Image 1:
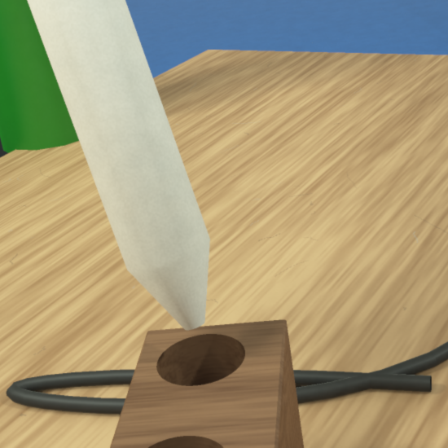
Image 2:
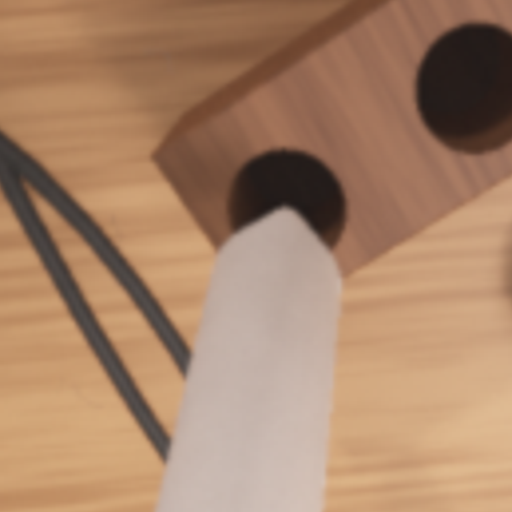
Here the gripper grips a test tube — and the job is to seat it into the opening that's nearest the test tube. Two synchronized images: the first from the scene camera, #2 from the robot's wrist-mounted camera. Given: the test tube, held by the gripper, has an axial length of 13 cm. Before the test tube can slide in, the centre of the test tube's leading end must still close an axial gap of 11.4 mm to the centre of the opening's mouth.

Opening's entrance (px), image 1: (200, 358)
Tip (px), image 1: (194, 325)
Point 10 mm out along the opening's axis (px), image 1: (195, 329)
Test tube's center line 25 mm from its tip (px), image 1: (165, 243)
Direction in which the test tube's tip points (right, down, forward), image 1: [0.32, 0.94, 0.14]
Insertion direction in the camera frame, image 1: [0.12, 0.92, 0.36]
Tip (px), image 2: (286, 222)
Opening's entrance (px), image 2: (287, 210)
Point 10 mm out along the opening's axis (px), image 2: (285, 221)
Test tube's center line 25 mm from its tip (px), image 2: (275, 290)
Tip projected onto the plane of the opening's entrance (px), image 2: (288, 209)
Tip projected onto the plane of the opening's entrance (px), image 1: (200, 359)
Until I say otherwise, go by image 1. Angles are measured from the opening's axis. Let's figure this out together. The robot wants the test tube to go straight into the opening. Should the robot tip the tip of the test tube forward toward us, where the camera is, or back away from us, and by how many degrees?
Back away from us, 14 degrees.
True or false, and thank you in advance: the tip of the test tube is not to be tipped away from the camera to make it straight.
False
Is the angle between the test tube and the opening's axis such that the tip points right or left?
Right
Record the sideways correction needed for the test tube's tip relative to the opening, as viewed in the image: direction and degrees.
Left, 9°
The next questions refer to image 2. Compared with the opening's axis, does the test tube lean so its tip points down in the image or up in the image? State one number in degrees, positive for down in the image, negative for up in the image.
-17
